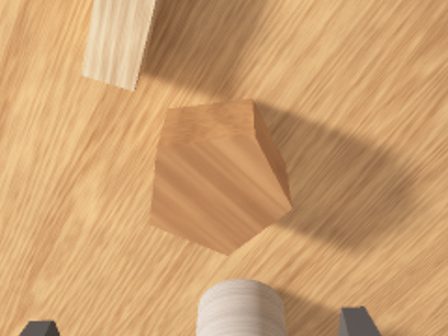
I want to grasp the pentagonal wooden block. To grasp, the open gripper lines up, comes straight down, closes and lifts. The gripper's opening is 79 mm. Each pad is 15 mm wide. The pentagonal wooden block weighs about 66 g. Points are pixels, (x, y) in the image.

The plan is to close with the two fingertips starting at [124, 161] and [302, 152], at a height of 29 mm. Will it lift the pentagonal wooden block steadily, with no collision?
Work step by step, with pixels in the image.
Way in: clear.
The fingers overlap it by 9 mm from their tips.
Width at the pads: 53 mm
Once gripped, the pads press on it about 20° from head-on.
Weight: about 66 g
Center of mass: [217, 174], 15 mm horizontally from the middle of where it's gripped
The pads can hold that.
Answer: Yes.
